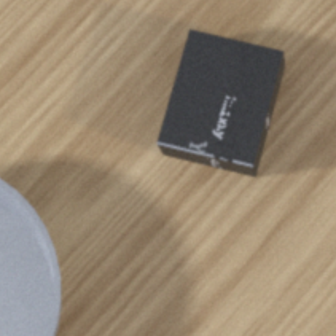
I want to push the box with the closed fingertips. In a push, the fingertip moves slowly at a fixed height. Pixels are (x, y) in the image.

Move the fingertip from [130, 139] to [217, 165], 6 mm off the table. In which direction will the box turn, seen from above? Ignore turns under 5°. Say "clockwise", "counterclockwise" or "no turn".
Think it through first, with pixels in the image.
In the image, it goes mostly right.
The center of mass is at [222, 103]. Projected to the push's height, it's at [224, 107].
The push's line passes below the center of mass.
Pushing right, below the center of mass, turns it counterclockwise.
Answer: counterclockwise
